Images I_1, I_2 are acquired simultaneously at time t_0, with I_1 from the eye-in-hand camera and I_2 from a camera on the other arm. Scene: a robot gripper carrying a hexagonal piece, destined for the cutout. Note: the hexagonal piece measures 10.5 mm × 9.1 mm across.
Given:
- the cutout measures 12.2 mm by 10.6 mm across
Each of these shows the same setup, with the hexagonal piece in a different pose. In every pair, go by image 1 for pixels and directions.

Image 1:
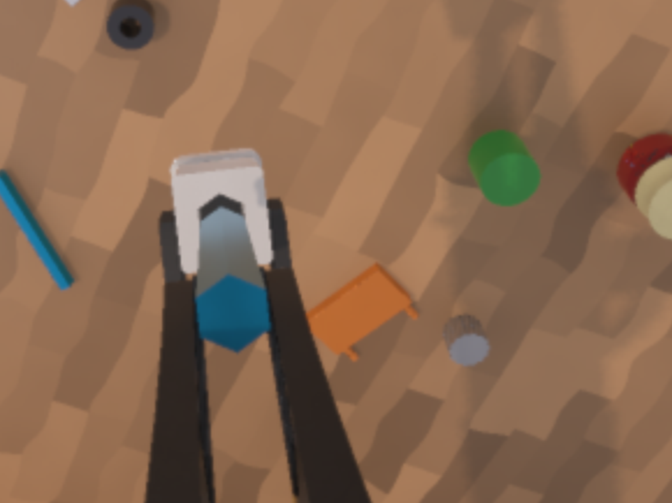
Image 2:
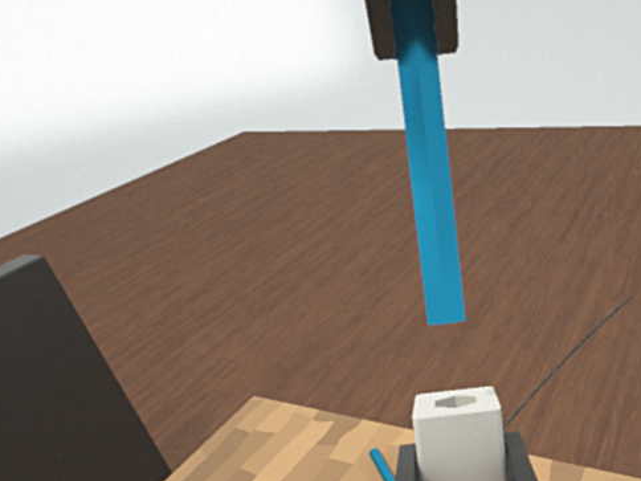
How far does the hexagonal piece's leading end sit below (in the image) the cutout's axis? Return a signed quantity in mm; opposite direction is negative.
0.0
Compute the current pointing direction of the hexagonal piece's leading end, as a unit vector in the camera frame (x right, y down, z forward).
[-0.05, -0.04, 1.00]

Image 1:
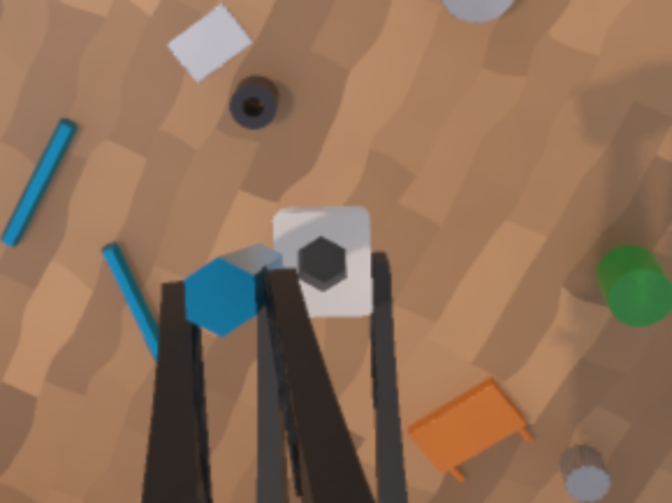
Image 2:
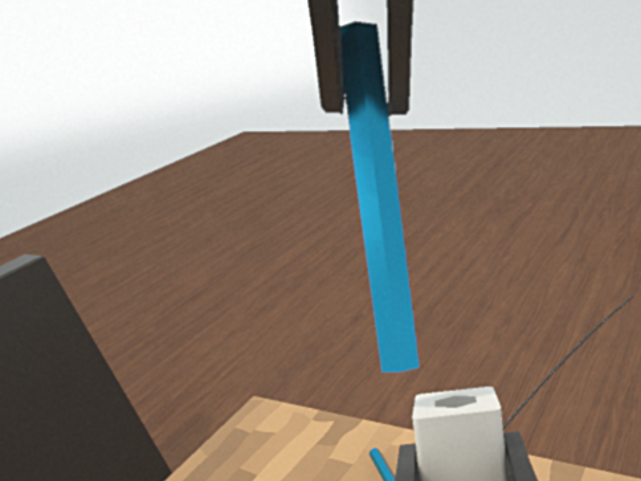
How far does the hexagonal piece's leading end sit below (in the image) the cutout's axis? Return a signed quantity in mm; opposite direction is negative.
0.4
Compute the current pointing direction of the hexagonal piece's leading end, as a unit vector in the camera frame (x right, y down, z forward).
[0.08, 0.08, 0.99]

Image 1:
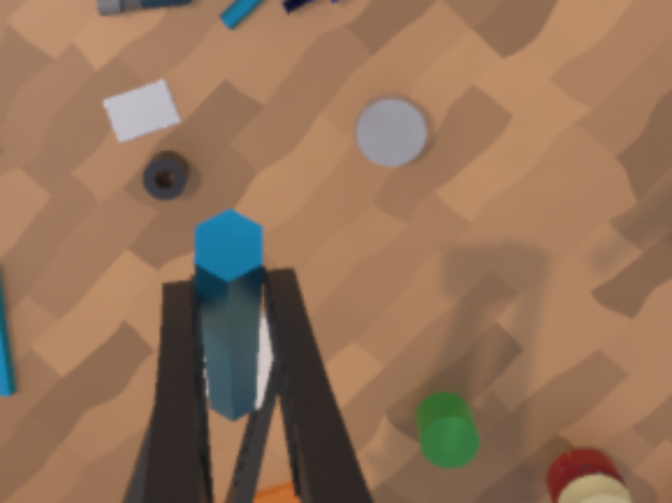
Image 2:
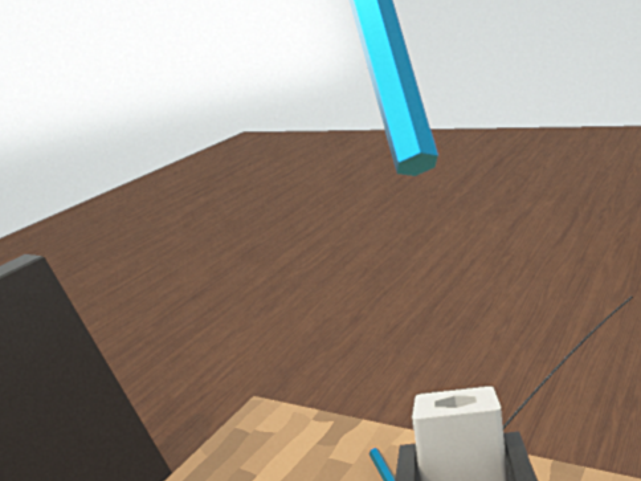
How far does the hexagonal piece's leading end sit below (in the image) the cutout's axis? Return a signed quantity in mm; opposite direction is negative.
3.2
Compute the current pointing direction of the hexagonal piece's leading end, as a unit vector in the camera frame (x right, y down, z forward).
[-0.01, 0.49, 0.87]

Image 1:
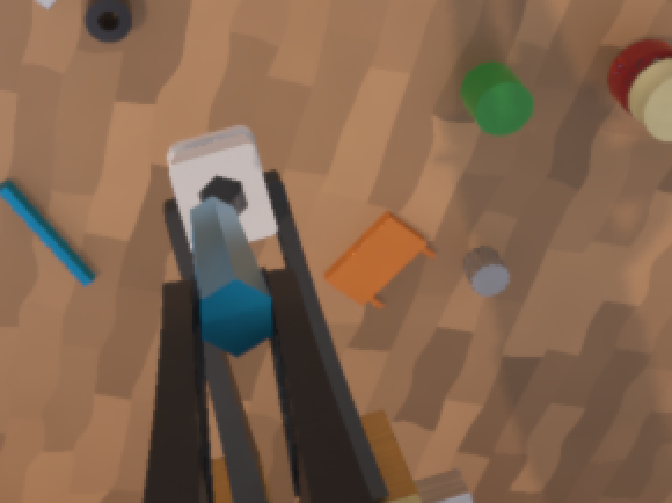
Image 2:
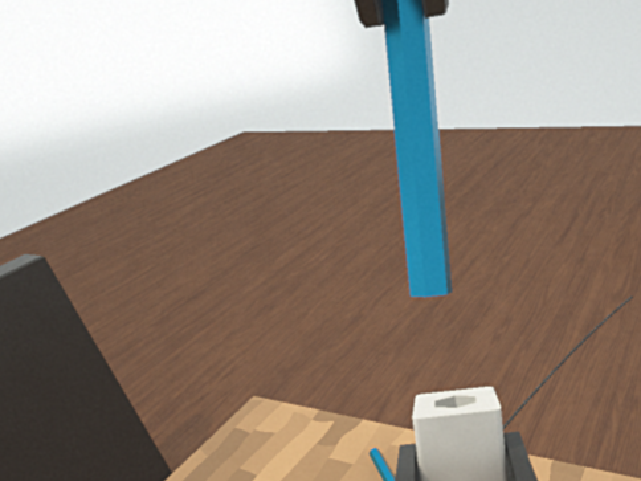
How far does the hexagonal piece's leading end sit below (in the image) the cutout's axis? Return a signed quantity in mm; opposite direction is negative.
0.8
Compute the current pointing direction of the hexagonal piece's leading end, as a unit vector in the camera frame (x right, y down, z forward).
[-0.08, -0.08, 0.99]

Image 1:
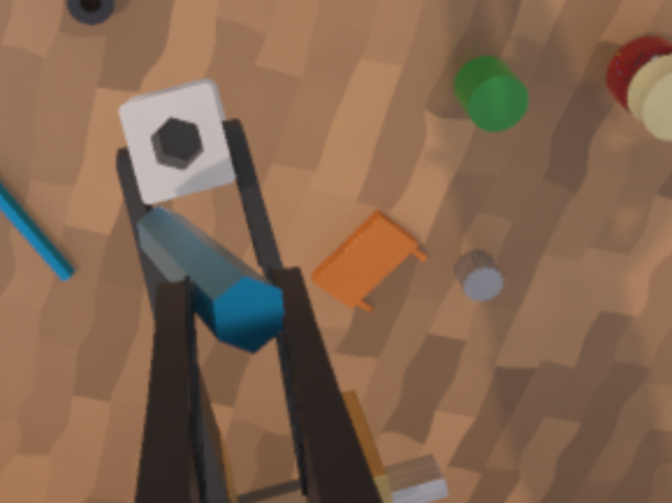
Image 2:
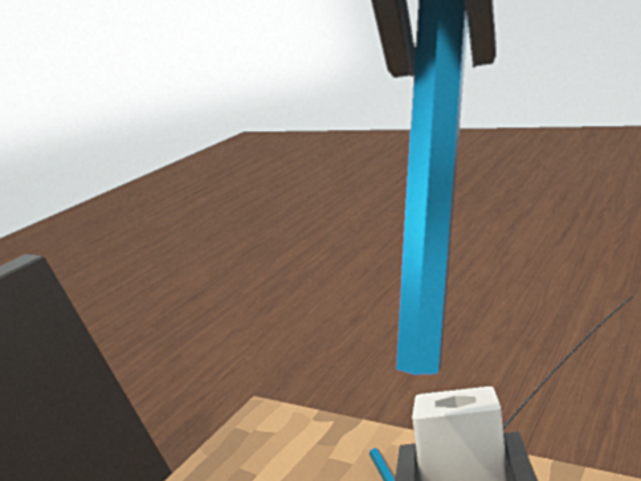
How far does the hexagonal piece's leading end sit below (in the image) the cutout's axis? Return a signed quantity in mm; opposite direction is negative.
17.1
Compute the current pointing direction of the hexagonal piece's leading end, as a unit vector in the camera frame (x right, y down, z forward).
[-0.24, -0.05, 0.97]

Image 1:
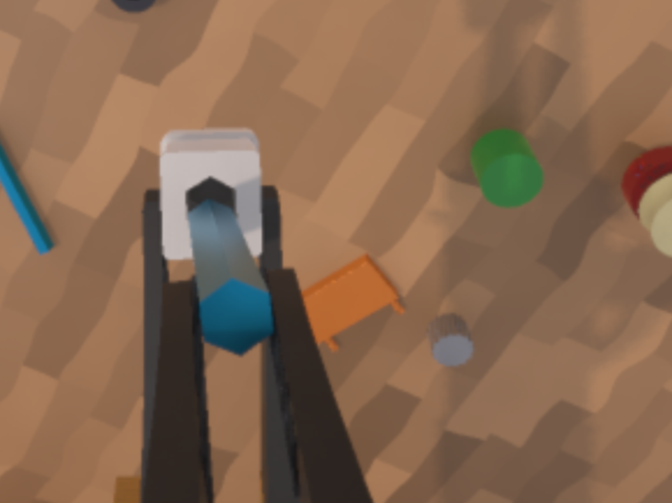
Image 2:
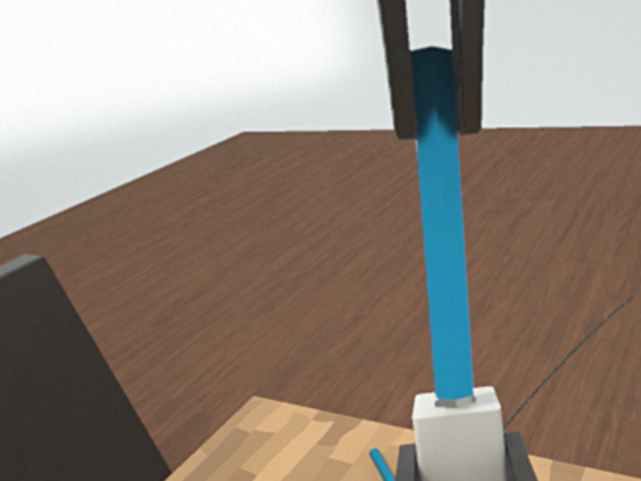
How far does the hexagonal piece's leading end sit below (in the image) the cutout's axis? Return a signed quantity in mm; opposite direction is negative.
3.5
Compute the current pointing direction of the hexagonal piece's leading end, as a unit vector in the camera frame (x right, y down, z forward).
[-0.09, -0.07, 0.99]
